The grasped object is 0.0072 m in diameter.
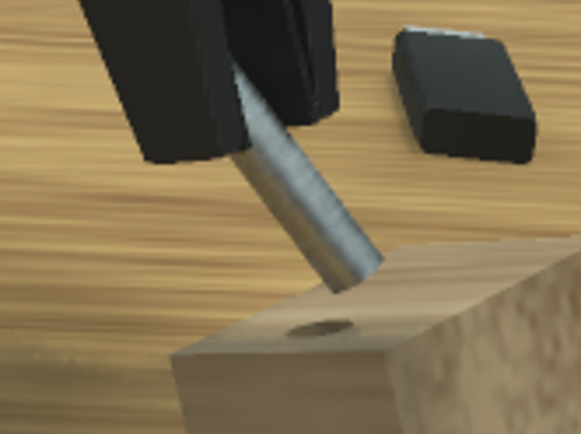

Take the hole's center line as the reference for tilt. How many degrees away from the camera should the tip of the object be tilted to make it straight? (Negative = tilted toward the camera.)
-6°

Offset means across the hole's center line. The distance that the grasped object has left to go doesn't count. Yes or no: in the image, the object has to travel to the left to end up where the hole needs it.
Yes

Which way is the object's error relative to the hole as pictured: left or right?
Right

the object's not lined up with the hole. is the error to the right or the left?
to the right

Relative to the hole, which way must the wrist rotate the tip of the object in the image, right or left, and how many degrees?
Left, 24 degrees

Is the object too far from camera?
No

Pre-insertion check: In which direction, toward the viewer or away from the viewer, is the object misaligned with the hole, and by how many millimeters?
Toward the viewer, 4 mm
